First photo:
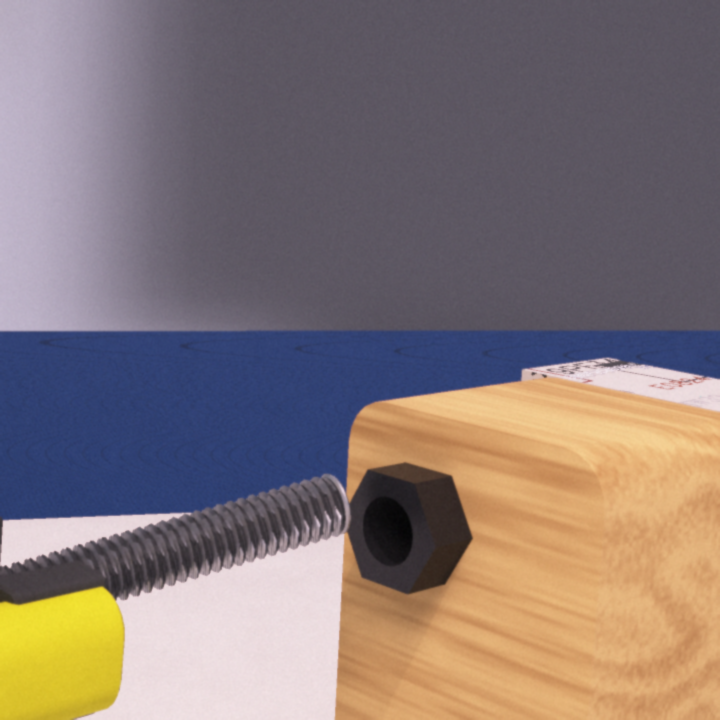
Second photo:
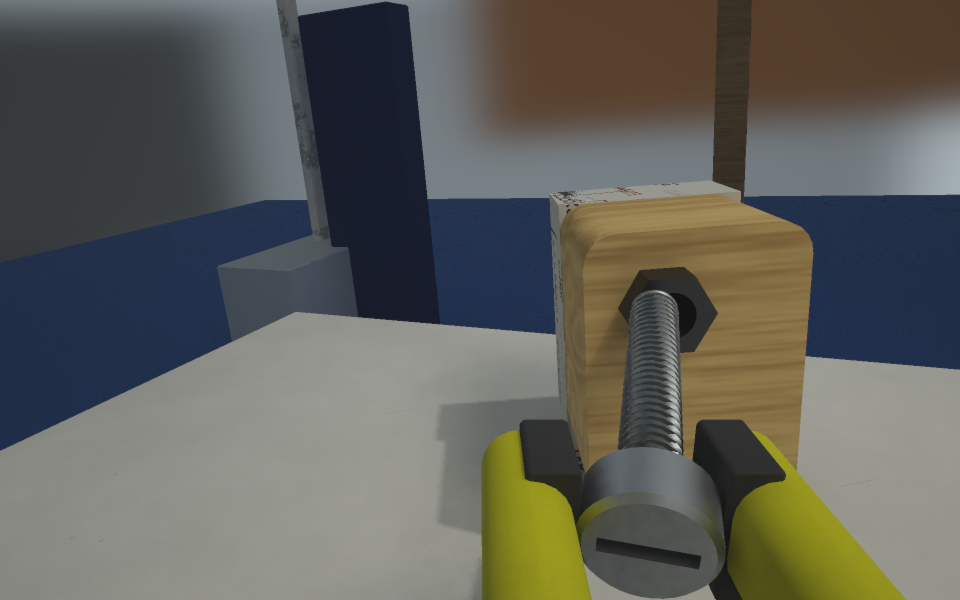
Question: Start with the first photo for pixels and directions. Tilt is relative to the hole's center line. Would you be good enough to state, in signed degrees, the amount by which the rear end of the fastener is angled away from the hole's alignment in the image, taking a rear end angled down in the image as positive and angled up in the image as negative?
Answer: +4°

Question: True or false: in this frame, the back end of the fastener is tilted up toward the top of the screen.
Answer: False

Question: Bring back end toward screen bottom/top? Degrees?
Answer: Toward screen top, 4°

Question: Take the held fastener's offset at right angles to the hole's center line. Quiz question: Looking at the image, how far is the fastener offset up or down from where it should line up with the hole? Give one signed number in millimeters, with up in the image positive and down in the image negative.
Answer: +5.9 mm

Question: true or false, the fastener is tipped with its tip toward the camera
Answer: true

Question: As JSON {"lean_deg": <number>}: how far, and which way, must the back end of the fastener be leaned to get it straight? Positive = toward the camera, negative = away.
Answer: {"lean_deg": 18}

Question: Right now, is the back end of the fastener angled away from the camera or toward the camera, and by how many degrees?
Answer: Away from the camera, 18 degrees

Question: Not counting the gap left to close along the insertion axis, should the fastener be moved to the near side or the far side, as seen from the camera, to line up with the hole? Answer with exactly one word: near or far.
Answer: near
